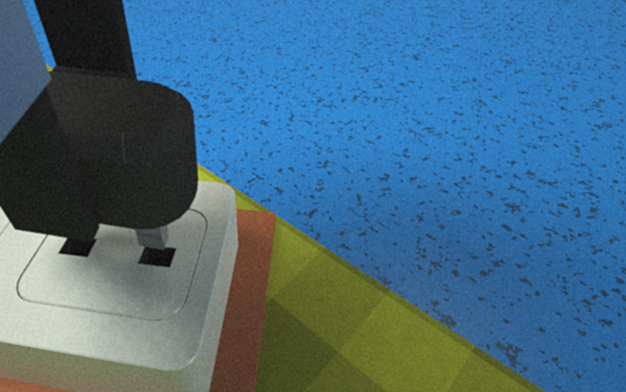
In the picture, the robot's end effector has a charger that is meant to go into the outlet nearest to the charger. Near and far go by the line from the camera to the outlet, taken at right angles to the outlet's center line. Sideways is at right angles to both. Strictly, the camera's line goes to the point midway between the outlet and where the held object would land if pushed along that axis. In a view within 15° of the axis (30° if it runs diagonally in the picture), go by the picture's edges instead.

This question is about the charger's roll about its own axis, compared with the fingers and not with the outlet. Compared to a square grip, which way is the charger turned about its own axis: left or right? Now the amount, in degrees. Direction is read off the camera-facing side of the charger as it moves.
0.0°
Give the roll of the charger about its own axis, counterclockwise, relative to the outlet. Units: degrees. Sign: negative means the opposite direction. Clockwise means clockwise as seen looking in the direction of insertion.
0.0
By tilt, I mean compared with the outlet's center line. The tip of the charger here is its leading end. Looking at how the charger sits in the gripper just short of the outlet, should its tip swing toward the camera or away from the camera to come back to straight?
Its tip should swing 7.0° toward the camera.
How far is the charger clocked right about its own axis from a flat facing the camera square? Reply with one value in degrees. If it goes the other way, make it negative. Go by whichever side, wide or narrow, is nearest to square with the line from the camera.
-35.8
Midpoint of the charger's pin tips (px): [112, 235]
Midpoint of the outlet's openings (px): [116, 250]
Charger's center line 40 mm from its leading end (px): [67, 107]
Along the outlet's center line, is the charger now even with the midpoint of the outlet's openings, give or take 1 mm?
No
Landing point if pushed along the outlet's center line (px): [117, 249]
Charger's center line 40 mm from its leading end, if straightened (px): [62, 94]
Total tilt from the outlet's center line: 7.0°
